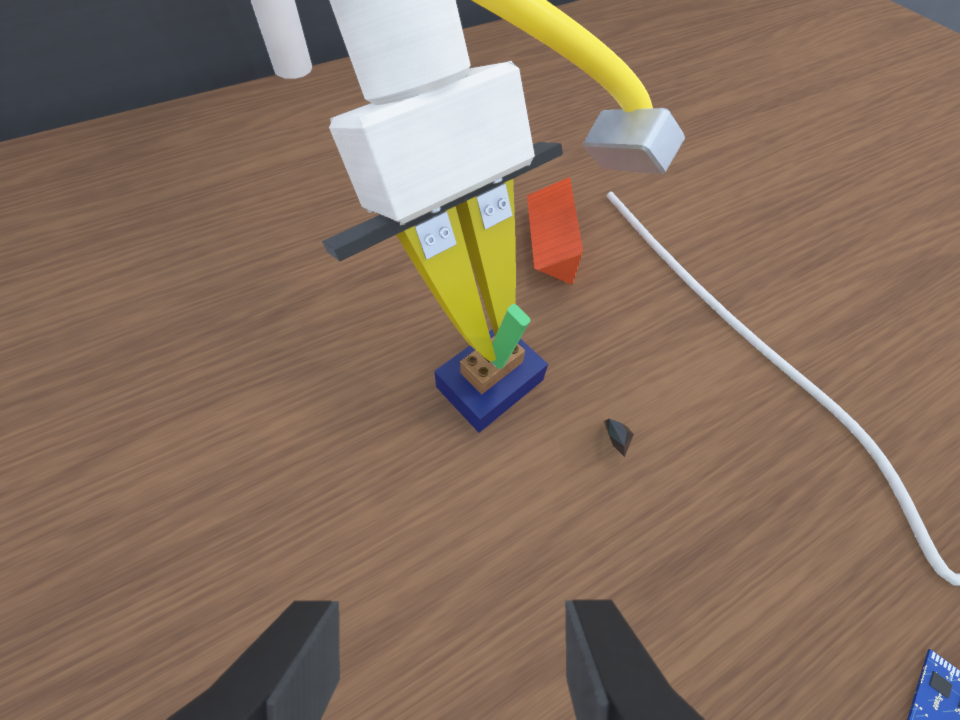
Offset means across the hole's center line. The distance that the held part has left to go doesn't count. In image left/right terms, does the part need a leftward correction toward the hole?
Yes
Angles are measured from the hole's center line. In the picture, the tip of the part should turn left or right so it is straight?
right
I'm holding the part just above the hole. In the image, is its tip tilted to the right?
No
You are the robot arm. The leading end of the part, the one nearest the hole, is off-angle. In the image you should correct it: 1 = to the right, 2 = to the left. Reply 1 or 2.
1
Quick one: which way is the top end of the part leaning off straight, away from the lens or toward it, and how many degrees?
Toward the lens, 8°
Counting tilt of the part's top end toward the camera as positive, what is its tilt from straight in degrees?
8°
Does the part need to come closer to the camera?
No.
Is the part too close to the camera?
Yes.
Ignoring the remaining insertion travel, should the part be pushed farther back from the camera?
Yes.
